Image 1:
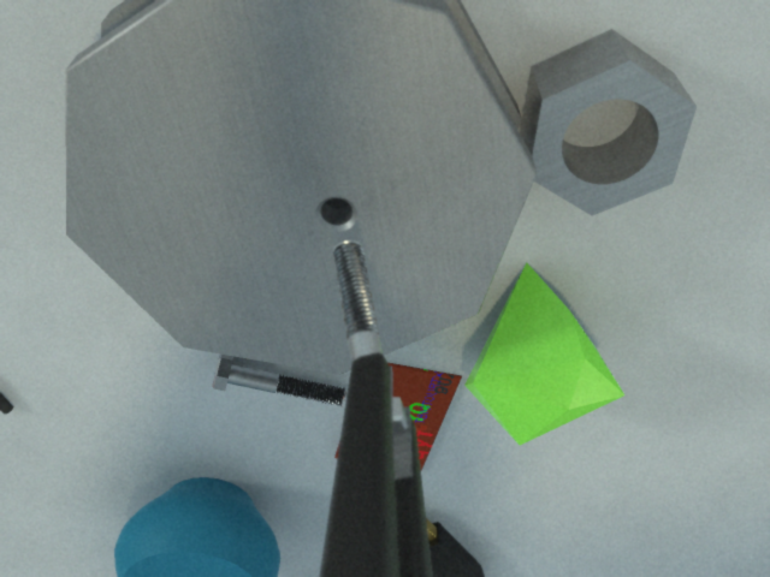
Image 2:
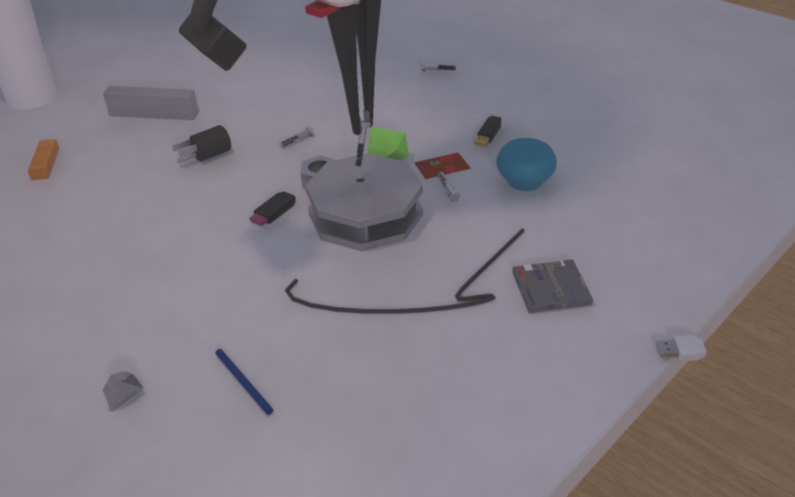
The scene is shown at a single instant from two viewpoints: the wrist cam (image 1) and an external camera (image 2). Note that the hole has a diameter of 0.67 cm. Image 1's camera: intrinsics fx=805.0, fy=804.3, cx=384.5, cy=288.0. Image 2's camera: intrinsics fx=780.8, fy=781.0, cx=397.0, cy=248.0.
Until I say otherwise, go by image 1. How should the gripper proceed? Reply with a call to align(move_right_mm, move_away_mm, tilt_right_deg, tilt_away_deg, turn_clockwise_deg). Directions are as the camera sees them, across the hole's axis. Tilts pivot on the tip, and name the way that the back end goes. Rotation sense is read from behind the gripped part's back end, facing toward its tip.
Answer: align(-2.7, 0.2, -12, -19, 0)
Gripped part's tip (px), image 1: (347, 248)
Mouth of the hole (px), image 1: (336, 214)
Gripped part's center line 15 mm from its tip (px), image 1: (359, 314)
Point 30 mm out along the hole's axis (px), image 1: (328, 308)
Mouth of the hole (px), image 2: (360, 179)
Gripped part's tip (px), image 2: (357, 166)
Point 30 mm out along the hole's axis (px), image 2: (358, 149)
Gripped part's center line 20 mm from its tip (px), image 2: (361, 142)
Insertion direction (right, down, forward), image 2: [0.03, 0.77, 0.64]
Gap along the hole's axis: 1.19 cm
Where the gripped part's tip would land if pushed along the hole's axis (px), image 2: (358, 177)
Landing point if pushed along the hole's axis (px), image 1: (349, 214)
